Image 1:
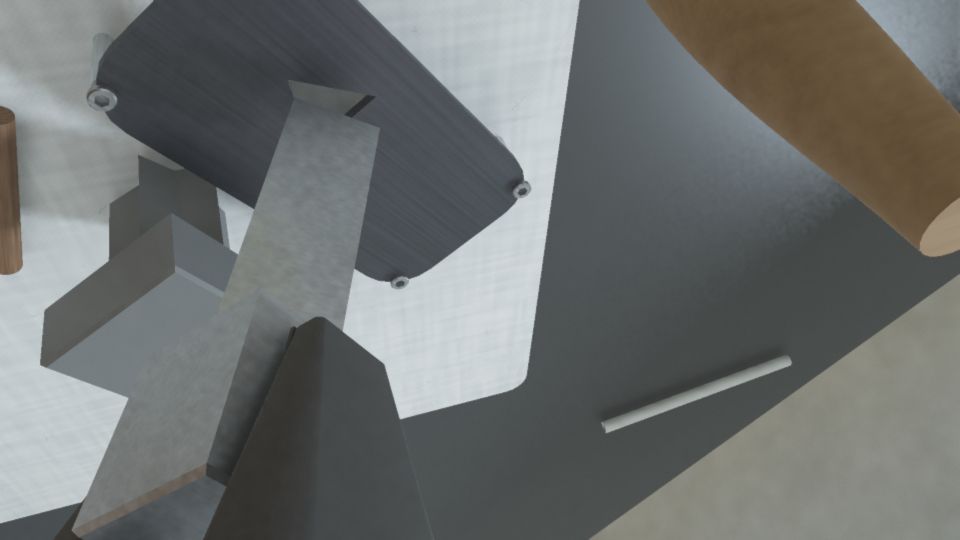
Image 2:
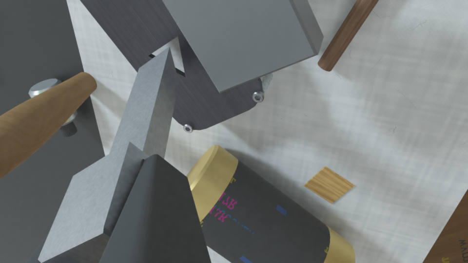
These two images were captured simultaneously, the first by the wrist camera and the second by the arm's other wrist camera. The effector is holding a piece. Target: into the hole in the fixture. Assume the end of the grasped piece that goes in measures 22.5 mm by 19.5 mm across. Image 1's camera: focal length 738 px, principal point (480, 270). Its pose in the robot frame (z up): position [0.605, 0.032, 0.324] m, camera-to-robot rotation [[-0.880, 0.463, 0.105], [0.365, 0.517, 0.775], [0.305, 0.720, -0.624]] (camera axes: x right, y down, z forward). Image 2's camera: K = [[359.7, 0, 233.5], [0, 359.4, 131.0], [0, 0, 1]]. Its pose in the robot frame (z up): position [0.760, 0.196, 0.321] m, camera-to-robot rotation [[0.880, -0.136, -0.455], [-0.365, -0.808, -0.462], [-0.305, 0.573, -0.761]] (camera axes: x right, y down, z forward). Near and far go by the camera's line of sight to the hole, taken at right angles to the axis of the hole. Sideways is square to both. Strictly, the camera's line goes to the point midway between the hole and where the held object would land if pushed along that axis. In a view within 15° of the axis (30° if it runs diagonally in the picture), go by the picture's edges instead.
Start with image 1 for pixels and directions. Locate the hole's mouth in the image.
(325, 110)
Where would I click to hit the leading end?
(331, 131)
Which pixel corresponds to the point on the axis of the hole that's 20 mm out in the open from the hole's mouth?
(339, 156)
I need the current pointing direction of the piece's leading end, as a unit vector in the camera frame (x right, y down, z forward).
[0.00, -0.68, 0.73]
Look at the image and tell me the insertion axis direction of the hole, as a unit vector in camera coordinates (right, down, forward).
[-0.30, -0.72, 0.62]
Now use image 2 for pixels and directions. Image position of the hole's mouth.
(170, 57)
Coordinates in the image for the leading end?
(162, 65)
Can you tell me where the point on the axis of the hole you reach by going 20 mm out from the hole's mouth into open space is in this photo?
(153, 73)
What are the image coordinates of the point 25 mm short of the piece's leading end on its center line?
(155, 93)
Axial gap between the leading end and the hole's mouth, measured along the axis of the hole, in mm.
9.8 mm
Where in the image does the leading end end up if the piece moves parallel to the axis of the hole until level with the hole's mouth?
(170, 57)
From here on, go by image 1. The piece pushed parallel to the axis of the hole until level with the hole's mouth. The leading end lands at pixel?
(324, 109)
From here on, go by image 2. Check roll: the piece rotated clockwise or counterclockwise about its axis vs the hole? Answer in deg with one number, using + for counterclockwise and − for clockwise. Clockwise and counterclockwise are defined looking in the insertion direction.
0
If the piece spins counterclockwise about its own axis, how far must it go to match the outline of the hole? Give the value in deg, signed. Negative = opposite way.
0
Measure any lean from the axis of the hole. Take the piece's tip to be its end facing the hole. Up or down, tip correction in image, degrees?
Down 17°
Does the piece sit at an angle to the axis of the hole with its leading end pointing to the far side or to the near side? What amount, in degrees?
9° to the far side
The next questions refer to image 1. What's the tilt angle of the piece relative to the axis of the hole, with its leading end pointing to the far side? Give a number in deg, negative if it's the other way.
8
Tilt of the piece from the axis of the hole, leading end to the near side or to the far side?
Far side
